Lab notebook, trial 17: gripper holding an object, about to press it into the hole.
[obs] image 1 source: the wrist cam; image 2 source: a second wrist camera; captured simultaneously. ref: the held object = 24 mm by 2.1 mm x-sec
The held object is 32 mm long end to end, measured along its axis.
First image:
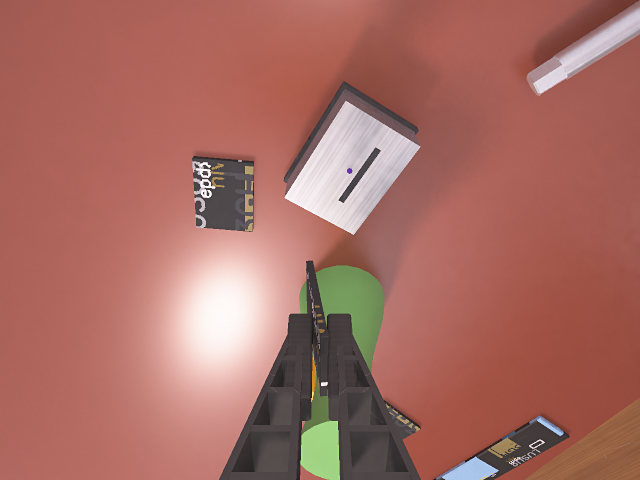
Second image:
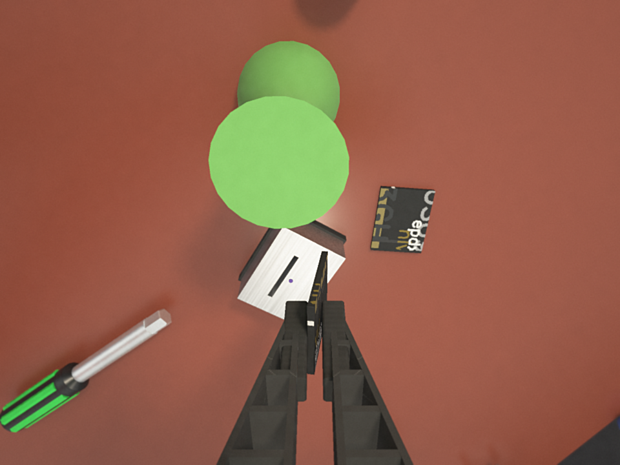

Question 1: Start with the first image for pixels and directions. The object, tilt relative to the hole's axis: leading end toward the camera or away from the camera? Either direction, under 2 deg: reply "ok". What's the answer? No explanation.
toward
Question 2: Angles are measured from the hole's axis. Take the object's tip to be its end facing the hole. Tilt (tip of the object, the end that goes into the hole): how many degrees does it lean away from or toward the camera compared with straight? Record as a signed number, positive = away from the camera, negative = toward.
-3.0°
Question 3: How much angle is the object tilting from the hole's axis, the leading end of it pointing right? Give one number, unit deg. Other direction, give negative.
-9.1
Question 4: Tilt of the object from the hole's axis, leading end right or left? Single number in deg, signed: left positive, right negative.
9.1
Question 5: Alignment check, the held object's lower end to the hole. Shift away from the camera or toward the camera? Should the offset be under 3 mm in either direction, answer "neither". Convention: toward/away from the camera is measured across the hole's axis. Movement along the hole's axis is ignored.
toward
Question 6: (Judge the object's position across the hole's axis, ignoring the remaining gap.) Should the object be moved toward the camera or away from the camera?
toward the camera
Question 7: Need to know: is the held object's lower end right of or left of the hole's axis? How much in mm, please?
17 mm left
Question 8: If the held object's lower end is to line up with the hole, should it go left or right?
right
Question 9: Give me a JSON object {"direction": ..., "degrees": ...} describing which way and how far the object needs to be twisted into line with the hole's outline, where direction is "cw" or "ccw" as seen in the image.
{"direction": "cw", "degrees": 31.0}
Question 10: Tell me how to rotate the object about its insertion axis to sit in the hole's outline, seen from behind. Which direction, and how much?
Clockwise, 31.0 degrees
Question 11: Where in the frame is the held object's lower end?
(309, 289)
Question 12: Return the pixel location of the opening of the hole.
(359, 176)
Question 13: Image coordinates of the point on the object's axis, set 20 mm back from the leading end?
(318, 335)
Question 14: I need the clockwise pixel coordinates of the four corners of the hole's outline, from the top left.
(375, 147), (381, 150), (343, 203), (338, 200)
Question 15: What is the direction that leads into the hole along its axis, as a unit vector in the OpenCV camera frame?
[0.02, -0.54, 0.84]
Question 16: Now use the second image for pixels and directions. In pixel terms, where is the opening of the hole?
(282, 276)
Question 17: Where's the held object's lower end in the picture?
(324, 281)
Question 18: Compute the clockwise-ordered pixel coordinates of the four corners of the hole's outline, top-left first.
(294, 255), (299, 257), (272, 297), (267, 295)
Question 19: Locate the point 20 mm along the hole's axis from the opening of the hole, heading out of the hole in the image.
(280, 305)
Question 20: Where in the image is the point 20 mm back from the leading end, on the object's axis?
(316, 316)
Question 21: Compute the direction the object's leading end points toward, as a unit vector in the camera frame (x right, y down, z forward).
[0.14, -0.43, 0.89]
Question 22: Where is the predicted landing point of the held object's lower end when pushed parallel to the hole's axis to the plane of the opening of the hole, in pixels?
(321, 230)
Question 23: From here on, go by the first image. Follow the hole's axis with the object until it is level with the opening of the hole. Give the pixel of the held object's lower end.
(313, 230)
